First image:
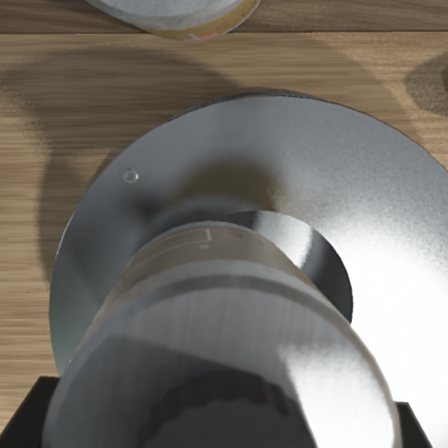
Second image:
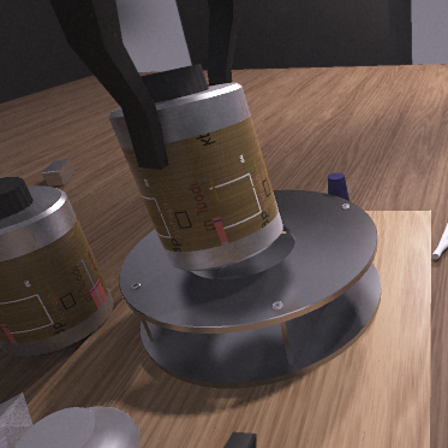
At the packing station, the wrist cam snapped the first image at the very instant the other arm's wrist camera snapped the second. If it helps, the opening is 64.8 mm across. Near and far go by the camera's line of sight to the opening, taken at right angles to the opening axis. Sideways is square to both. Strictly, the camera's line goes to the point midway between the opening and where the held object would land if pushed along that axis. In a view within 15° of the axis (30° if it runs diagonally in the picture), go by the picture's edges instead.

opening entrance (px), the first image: (256, 305)
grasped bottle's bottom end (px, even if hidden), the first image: (210, 321)
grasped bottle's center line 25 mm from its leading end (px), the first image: (213, 349)
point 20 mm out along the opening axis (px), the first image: (258, 332)
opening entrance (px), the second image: (241, 247)
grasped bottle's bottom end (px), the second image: (228, 244)
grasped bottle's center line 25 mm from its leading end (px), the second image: (213, 202)
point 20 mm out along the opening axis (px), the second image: (233, 218)
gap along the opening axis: 11.5 mm
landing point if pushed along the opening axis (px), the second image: (232, 261)
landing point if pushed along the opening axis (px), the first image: (211, 306)

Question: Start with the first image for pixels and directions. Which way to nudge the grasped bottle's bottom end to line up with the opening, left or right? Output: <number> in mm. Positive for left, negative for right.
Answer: -14.8

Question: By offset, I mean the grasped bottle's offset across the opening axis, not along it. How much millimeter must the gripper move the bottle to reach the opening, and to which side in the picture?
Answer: 14.8 mm to the right

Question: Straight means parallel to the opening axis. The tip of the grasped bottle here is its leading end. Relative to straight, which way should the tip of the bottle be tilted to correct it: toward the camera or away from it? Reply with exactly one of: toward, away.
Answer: toward

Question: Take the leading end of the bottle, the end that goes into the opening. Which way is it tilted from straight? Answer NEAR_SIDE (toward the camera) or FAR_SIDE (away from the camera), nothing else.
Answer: FAR_SIDE

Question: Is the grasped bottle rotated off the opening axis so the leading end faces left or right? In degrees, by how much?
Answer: 5° left

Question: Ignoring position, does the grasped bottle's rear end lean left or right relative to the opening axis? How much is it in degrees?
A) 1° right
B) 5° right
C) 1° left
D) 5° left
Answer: B

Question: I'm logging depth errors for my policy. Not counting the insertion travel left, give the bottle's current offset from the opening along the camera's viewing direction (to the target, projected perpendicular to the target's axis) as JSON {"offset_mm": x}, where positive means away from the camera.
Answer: {"offset_mm": 1.0}

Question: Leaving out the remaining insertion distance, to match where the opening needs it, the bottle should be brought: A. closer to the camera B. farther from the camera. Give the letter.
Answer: A
